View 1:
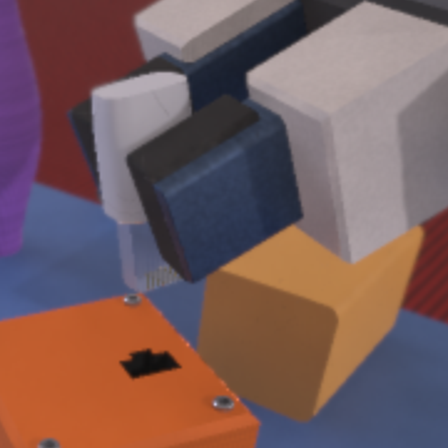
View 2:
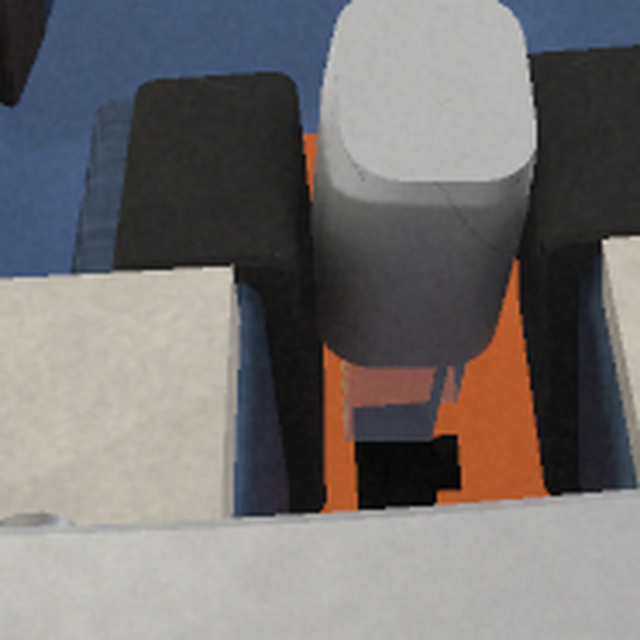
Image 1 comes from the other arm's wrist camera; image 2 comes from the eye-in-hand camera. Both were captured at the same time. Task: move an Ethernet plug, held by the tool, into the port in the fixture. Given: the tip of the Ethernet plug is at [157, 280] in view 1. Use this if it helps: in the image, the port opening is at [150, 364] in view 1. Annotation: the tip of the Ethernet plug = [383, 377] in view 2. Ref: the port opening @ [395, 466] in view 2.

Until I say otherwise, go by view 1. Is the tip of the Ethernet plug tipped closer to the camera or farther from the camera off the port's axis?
closer
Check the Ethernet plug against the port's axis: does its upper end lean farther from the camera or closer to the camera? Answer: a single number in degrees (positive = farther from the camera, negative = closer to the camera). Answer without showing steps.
3.8
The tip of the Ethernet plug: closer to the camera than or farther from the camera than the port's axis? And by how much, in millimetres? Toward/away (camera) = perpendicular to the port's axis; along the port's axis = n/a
0.1 mm closer
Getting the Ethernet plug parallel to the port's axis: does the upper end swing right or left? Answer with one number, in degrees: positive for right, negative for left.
9.9
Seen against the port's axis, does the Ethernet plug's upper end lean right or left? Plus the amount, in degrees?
9.9° left
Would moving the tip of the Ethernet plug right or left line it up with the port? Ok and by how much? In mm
0.1 mm right
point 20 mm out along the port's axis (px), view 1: [157, 283]
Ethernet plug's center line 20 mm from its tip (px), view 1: [147, 181]
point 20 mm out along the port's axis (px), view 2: [384, 381]
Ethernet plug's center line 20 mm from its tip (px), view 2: [408, 234]
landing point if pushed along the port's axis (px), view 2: [394, 465]
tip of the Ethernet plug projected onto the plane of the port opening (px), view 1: [149, 364]
